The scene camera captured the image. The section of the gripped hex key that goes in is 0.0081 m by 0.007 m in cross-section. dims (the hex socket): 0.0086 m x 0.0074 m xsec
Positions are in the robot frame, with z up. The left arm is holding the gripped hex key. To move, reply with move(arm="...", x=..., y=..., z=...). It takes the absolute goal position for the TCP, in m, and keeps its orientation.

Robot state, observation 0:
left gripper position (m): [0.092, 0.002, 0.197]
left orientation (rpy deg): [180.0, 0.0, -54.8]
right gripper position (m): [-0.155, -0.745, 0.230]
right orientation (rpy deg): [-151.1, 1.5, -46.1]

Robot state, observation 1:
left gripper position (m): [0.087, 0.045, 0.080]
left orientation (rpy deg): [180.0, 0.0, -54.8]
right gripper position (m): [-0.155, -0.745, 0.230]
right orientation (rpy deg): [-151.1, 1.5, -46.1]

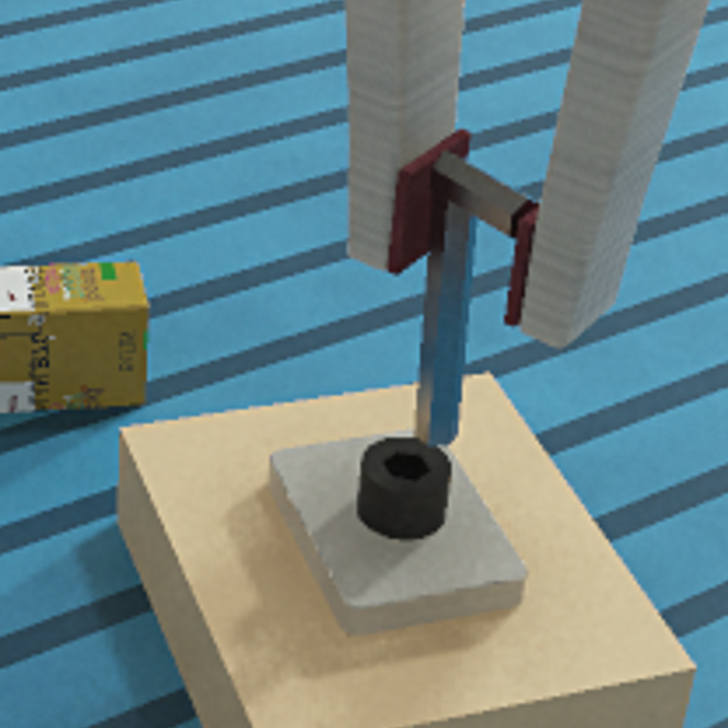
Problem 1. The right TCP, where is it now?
[-0.155, -0.745, 0.230]
